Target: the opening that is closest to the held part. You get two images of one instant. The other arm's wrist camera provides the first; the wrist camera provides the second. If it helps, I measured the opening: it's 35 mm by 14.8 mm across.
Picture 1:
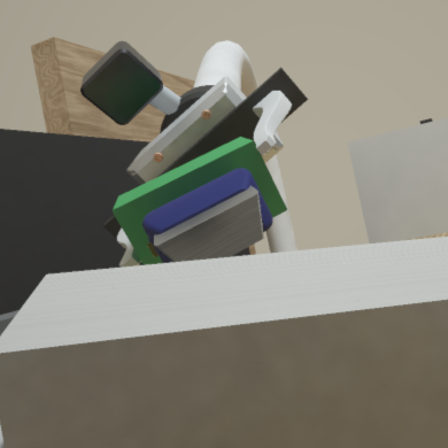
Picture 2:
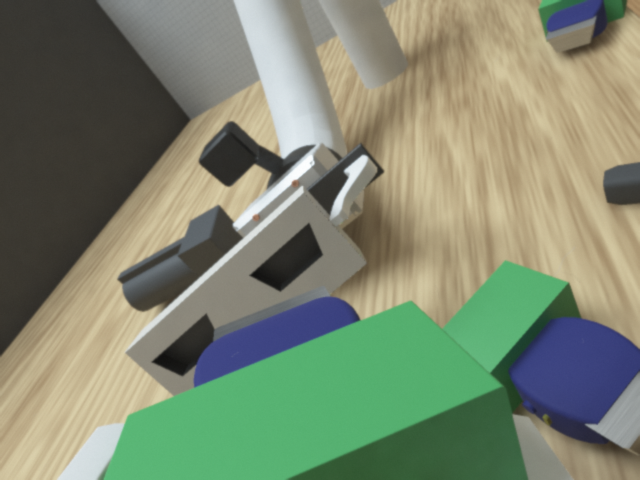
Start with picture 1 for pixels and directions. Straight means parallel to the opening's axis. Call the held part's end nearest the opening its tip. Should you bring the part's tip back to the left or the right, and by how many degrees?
The left, 5.7°
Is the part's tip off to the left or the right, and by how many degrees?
The right, 5.7°
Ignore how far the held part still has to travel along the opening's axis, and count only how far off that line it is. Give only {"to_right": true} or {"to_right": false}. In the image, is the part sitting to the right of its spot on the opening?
{"to_right": true}
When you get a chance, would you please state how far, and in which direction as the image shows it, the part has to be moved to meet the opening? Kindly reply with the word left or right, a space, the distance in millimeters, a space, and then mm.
left 3.6 mm
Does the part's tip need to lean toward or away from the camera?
It needs to lean away from the camera.
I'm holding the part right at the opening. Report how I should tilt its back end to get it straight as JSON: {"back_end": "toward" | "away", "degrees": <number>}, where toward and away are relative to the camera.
{"back_end": "toward", "degrees": 5.6}
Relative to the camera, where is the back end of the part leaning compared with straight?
Away from the camera
